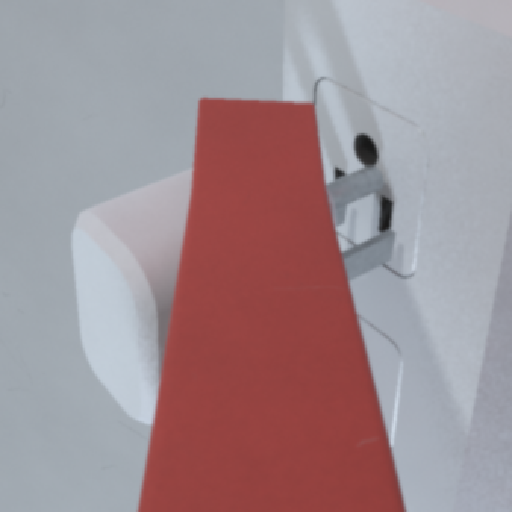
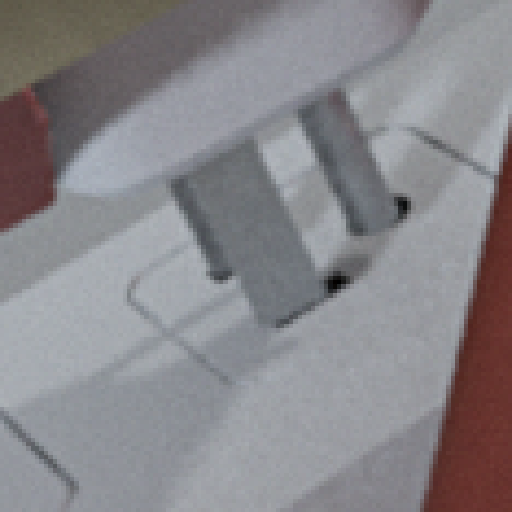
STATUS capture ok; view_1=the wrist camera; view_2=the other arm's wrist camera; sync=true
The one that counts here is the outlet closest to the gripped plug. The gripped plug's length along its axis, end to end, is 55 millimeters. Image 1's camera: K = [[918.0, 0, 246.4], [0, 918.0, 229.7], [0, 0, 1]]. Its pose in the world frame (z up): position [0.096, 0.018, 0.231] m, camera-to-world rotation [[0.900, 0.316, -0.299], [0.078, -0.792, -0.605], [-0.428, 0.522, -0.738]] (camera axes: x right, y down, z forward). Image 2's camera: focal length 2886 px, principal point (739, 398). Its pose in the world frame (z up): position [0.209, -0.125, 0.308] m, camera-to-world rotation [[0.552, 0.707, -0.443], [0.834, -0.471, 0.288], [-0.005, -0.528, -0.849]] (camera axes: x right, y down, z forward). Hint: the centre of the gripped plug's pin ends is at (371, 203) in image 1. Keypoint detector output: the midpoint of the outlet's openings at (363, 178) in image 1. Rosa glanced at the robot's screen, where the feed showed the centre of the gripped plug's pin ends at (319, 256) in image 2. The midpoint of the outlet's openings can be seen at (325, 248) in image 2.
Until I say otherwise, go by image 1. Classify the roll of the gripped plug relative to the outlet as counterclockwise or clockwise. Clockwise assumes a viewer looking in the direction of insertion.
Clockwise
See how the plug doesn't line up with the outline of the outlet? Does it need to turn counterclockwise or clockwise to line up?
counterclockwise
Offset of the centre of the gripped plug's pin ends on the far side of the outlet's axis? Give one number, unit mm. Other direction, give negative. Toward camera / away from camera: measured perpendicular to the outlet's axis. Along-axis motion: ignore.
-2.1
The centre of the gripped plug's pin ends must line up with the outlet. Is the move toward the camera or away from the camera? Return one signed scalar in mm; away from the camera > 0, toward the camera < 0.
2.1
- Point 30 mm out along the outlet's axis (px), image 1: (232, 235)
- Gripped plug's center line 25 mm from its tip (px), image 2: (206, 19)
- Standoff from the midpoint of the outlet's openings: 2.2 mm
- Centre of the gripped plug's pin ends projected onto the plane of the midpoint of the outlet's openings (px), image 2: (329, 276)
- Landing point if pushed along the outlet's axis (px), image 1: (380, 199)
